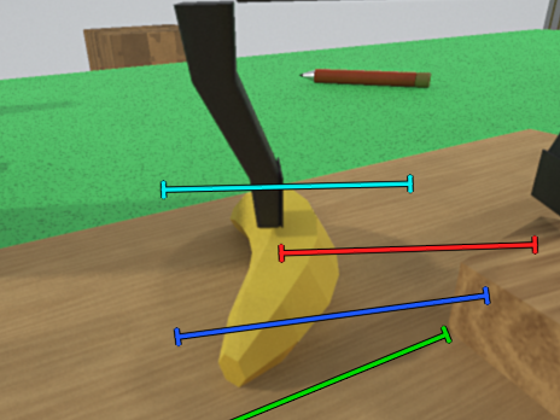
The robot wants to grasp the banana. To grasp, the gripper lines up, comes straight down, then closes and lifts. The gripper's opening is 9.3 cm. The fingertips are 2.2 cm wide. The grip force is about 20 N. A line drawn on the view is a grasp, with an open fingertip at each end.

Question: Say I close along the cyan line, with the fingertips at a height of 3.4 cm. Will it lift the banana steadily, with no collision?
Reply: No.
